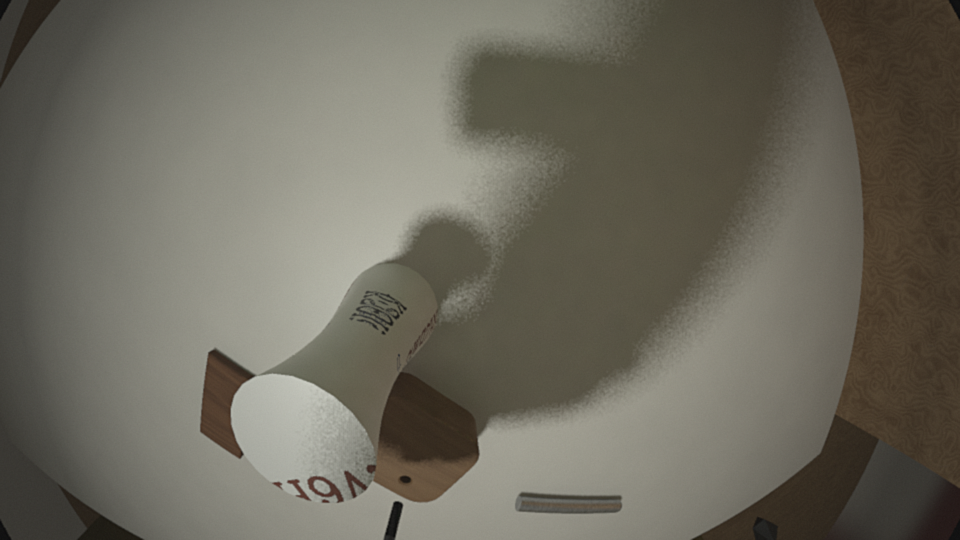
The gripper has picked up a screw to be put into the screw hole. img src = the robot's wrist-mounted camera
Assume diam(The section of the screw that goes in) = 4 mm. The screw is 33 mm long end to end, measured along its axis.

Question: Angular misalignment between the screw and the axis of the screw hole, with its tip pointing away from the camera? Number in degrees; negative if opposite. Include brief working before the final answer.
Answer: If it were straight, the screw would be seen about 48° from end-on
It's seen about 50° from end-on
Its rear end leans 50 - 48 = 2° away from the camera, so its tip points toward the camera
So: -2

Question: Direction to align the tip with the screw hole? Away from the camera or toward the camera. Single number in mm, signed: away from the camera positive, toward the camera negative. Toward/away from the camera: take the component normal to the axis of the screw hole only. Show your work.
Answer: Tip at [398, 504], screw hole at [405, 480]
Gap along the axis ≈ 24.2 mm
Pushed straight in, it lands at [405, 464]
Its miss has a component of 15.8 px toward the camera
Scale that way ≈ 1.58 px/mm
Offset = 15.8 / 1.58 = 10.0 mm
So: 10.0

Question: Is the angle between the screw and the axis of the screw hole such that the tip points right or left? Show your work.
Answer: Tip at [398, 504]
10 mm back along its center line: [393, 523]
If it were straight, that would be at [395, 523]
The difference has a component of 1.9 px left
At about 2.89 px/mm, that's 1.9 / 2.89 = 0.7 mm
Its rear end leans asin(0.7 / 10) = 4° that way, so its tip points right
So: right

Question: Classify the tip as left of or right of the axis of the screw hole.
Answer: left
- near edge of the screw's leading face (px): [398, 500]
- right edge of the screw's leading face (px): [403, 505]
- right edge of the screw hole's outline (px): [411, 481]
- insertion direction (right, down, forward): [-0.08, -0.13, 0.99]
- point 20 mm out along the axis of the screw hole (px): [400, 512]
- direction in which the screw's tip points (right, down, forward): [-0.01, -0.15, 0.99]
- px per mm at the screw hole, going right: 2.3
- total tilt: 4°
